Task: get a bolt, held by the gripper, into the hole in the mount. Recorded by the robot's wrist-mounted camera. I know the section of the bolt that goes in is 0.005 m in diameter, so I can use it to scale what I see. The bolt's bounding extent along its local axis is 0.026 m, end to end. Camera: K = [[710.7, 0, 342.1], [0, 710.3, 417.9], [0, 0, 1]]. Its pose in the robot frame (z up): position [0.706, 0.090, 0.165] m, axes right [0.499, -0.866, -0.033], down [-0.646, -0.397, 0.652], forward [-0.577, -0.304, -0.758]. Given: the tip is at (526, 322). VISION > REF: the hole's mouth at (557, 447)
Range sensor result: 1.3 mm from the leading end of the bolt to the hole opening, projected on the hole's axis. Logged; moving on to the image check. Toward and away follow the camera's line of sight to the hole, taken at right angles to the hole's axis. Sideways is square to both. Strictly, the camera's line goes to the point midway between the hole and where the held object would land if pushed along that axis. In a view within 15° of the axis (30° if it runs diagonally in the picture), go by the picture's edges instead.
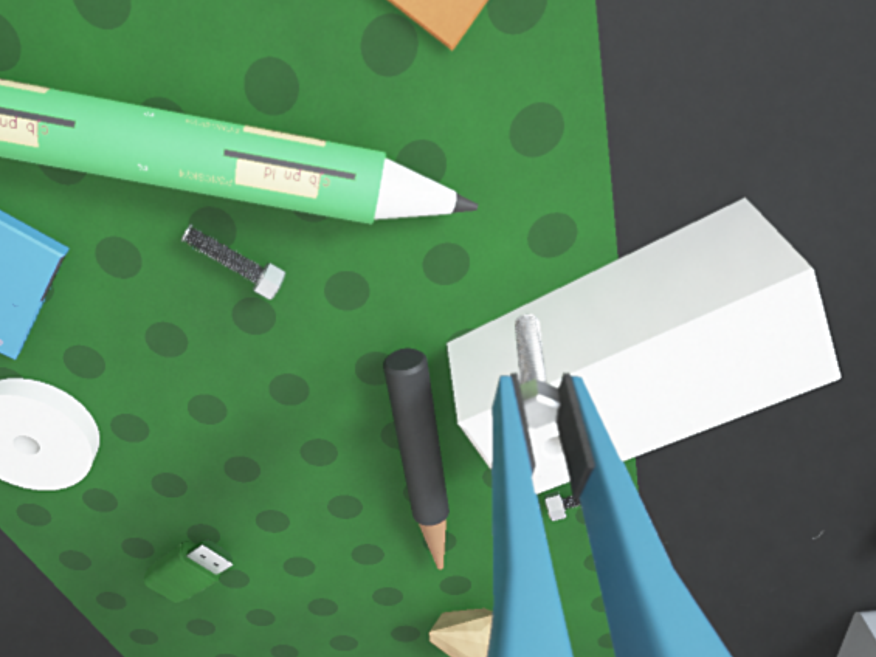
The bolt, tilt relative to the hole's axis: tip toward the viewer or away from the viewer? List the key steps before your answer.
If it were straight, the bolt would be seen about 35° from end-on
It's seen about 40° from end-on
Its back end leans 40 - 35 = 5° away from the viewer, so its tip points toward the viewer
So: Toward
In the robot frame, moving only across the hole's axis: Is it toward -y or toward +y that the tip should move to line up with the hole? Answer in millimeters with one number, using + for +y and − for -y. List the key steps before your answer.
Move to the right ≈ -1.1 mm, along [0.79, -0.61, 0.00]
Move away from the viewer ≈ 38.6 mm, along [-0.61, -0.79, 0.00]
y: -1.1 × -0.61 + 38.6 × -0.79 = -29.8 mm
So: -29.8
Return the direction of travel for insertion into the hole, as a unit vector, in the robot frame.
[0.00, 0.00, -1.00]
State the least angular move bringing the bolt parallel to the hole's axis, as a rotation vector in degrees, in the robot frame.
[0, 8, 0]
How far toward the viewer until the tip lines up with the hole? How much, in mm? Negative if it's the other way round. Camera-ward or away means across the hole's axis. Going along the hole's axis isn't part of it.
-38.6
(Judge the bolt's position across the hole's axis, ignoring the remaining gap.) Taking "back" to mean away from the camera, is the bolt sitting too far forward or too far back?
too far forward
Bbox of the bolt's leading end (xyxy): [514, 313, 538, 331]
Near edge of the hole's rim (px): (554, 438)
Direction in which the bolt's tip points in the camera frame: [0.10, -0.73, 0.68]
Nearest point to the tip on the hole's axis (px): (558, 451)
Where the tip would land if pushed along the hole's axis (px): (525, 319)
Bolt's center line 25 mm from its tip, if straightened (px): (549, 399)
